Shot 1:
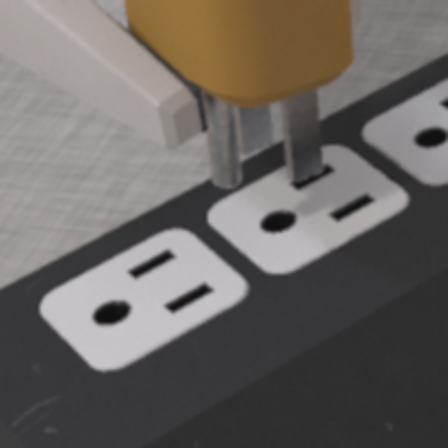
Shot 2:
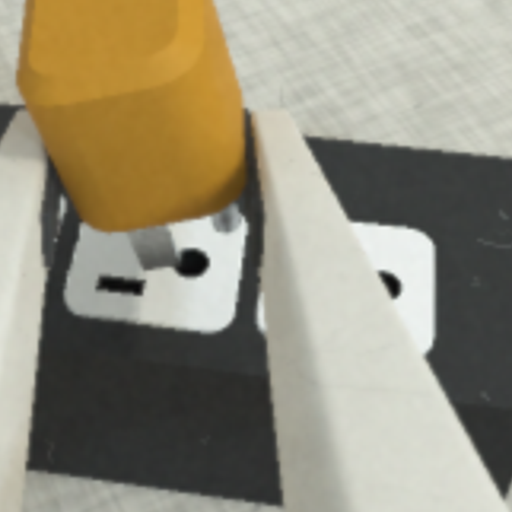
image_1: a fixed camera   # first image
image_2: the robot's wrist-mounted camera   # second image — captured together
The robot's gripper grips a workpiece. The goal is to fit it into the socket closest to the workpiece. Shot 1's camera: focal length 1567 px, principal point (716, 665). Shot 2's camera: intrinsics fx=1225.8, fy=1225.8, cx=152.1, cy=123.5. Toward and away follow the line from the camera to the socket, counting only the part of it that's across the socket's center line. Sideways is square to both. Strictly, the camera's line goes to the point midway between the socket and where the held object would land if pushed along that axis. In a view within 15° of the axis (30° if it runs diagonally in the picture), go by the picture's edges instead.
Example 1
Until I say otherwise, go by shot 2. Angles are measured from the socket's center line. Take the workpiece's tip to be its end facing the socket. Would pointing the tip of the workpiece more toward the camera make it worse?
Yes
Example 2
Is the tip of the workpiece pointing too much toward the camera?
Yes
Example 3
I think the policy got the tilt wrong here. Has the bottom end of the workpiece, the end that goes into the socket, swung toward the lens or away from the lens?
toward
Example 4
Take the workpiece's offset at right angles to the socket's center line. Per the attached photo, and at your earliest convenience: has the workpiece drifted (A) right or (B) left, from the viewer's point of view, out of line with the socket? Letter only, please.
A
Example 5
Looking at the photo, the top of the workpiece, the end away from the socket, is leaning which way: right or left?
left
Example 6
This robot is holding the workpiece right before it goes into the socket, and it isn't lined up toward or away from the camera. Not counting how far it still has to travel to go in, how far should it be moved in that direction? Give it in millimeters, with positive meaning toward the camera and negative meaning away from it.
-1.7 mm
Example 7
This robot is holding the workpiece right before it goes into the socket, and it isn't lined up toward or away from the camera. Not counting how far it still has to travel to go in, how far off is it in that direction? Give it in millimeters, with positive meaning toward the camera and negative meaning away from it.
+1.7 mm
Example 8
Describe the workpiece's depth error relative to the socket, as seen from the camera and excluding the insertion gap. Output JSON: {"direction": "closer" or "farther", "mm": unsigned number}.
{"direction": "closer", "mm": 1.7}
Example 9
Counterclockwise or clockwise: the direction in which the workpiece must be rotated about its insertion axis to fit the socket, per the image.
clockwise
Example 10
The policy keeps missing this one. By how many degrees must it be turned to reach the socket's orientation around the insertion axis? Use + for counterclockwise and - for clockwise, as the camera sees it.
-9°
